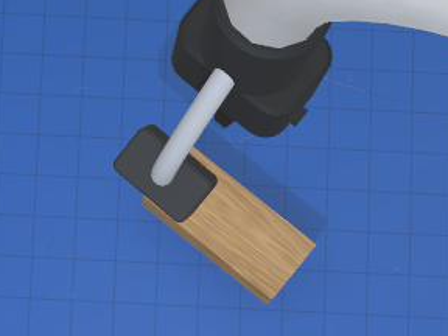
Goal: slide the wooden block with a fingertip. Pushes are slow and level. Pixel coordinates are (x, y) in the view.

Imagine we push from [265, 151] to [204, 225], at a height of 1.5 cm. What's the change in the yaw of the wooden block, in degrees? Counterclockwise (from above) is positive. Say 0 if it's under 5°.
24
